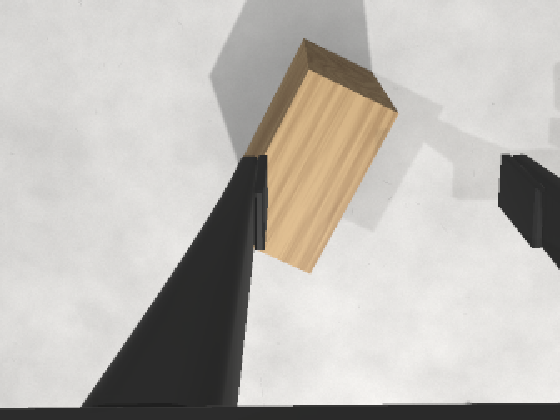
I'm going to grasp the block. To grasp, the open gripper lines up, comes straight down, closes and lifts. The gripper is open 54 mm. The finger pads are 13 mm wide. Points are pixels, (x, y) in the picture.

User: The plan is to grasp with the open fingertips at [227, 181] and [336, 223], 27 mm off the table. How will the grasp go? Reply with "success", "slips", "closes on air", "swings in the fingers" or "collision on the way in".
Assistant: success
